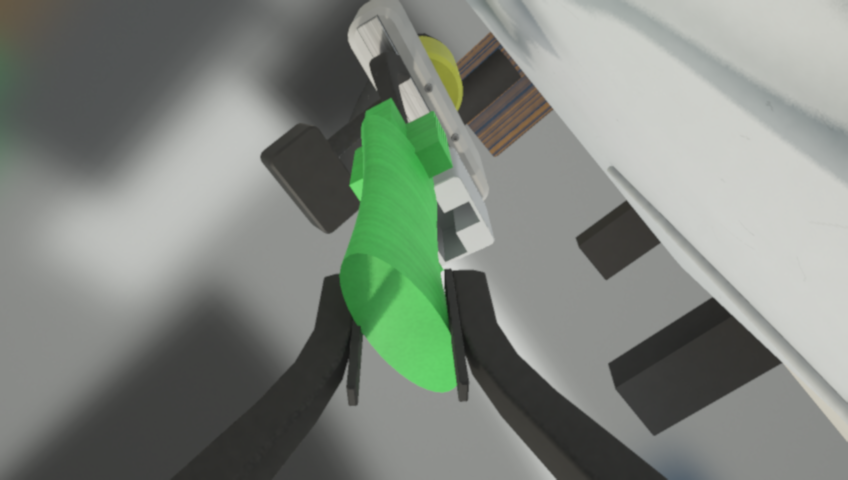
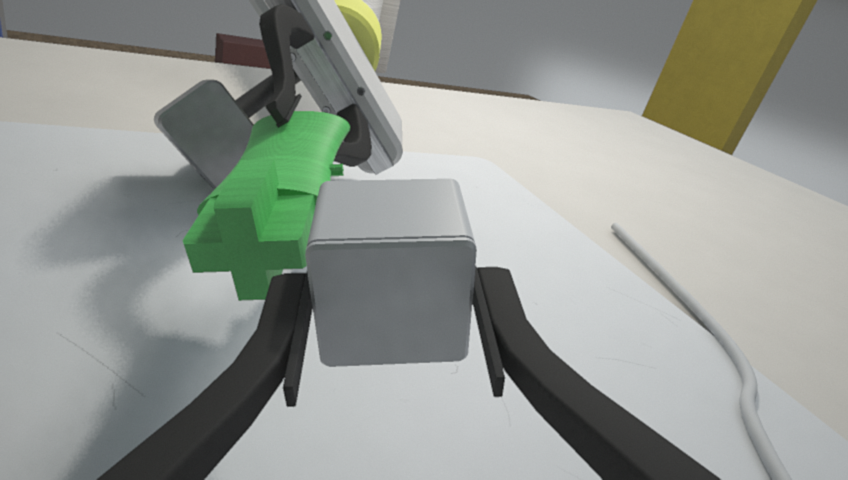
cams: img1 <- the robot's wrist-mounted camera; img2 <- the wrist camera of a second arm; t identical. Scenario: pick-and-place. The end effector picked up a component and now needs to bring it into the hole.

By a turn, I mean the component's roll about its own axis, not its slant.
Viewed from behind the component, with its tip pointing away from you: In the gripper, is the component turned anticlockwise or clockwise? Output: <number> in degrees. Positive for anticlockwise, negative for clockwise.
+27
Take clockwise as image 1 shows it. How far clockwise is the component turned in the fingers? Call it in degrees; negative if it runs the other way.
-27
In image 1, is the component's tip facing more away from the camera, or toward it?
away
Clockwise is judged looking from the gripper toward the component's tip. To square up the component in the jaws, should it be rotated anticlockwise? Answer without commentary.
no
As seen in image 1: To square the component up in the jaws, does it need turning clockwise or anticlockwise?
clockwise
